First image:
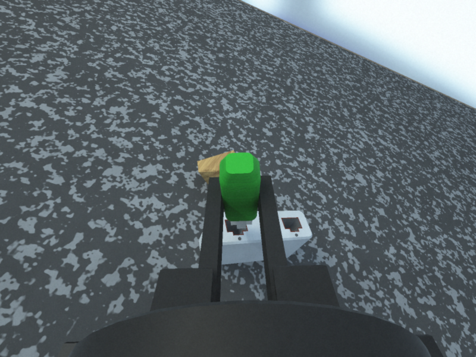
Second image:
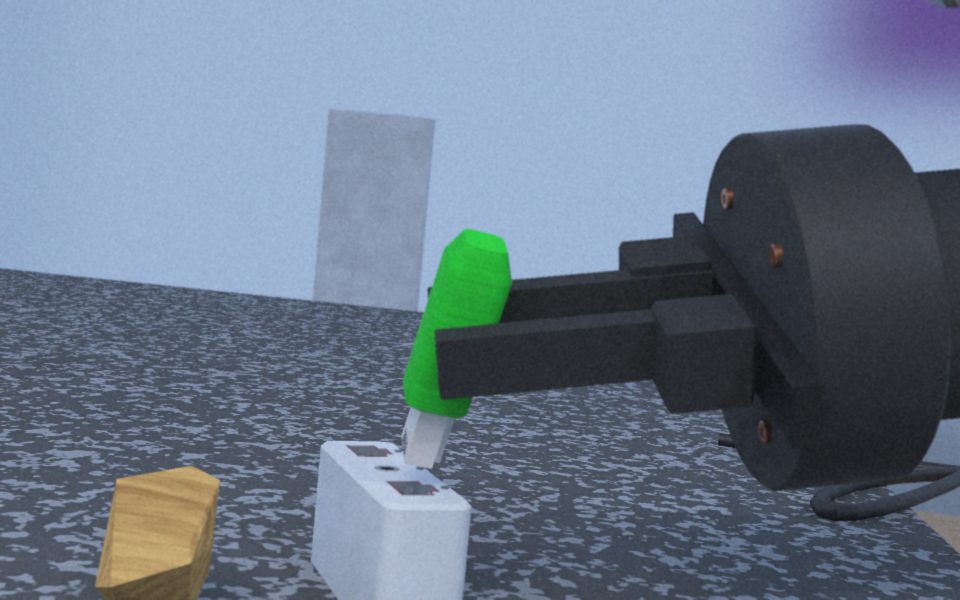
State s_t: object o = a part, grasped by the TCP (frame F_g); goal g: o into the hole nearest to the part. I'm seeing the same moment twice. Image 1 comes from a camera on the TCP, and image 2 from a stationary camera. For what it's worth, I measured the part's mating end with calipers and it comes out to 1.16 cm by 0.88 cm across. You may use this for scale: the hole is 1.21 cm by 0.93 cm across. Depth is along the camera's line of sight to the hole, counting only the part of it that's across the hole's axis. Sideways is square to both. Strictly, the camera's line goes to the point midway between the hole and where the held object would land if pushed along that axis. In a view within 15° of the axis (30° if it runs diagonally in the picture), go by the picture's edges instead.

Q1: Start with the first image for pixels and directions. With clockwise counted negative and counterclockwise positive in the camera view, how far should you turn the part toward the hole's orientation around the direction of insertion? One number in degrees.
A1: +10.3°
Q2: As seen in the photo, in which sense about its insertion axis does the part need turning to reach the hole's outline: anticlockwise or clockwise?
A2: anticlockwise
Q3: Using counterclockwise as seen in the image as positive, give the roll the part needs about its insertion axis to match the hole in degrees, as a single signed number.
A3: 10.3
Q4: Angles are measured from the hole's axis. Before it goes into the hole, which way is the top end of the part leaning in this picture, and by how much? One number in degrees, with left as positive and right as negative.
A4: 12.5°
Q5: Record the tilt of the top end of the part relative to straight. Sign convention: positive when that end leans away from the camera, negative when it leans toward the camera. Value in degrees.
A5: -17.8°
